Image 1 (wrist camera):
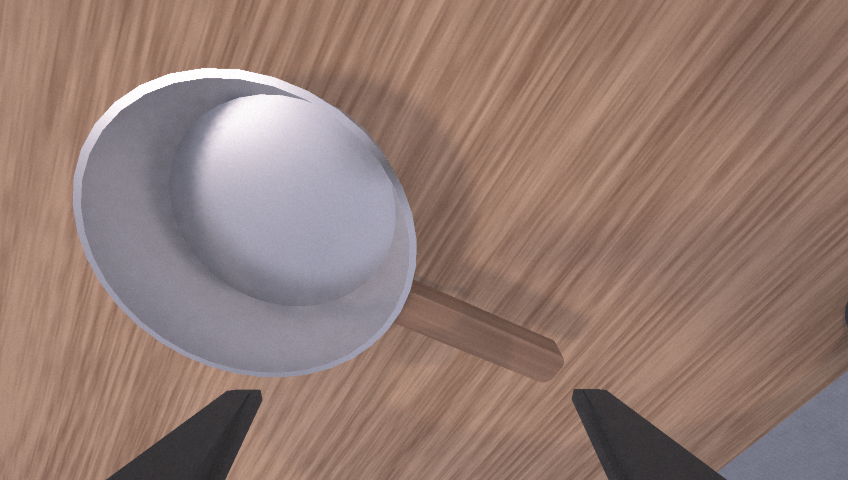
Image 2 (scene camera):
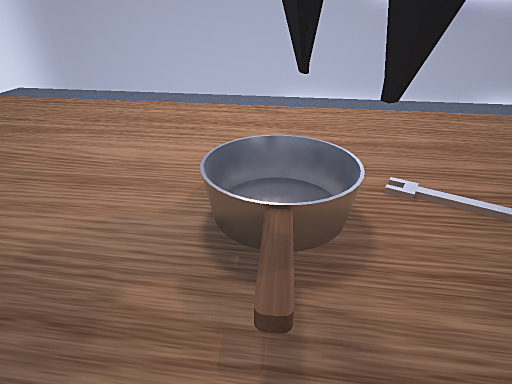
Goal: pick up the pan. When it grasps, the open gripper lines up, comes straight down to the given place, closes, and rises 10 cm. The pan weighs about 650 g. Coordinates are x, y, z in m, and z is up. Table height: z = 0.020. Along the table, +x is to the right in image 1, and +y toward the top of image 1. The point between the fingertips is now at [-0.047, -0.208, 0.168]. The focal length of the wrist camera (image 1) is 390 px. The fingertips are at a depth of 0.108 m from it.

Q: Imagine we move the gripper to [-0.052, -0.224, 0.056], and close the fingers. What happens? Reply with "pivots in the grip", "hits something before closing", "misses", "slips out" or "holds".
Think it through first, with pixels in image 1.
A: Open fingertips: [331, 262] and [486, 262]
Their height above the table: 0.036 m
Way in: clear.
The fingers overlap it by 0.019 m from their tips.
Width at the pads: 0.008 m
Once gripped, the pads press on it about 20° from head-on.
Weight: about 650 g
Center of mass: [285, 226], 0.072 m horizontally from the middle of where it's gripped
That's more twist than the pads can resist.
Answer: pivots in the grip

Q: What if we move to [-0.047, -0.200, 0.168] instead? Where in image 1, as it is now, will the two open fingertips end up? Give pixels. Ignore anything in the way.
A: [257, 373] and [576, 373]

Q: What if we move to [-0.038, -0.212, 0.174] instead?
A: [289, 425] and [610, 424]
